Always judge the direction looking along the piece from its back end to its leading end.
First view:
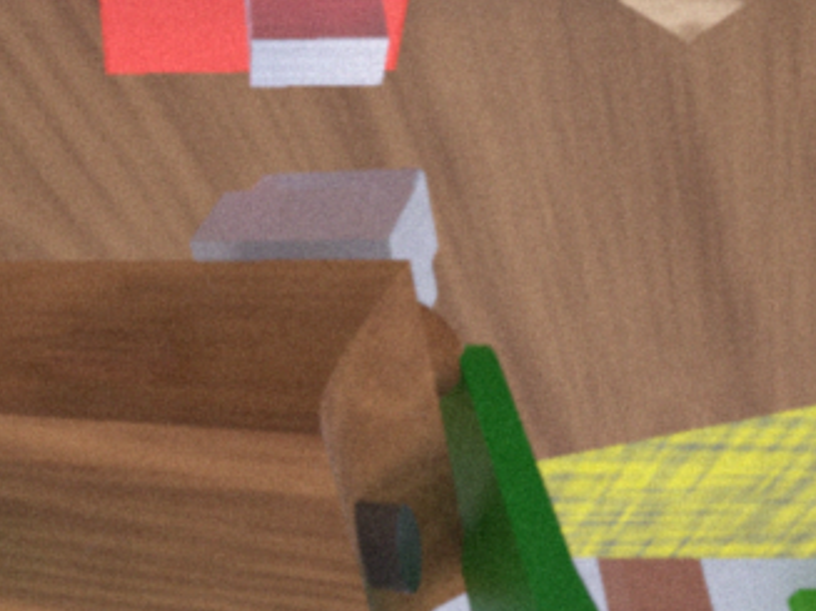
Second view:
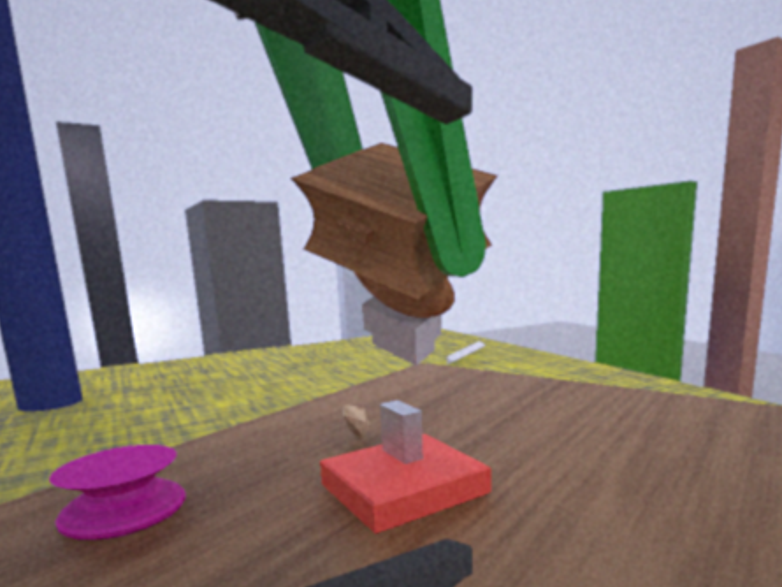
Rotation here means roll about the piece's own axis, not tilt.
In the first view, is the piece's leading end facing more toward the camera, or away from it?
away
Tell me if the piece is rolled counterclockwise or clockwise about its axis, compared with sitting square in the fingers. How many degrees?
16° counterclockwise
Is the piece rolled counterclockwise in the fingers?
yes
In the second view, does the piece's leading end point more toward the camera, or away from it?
away
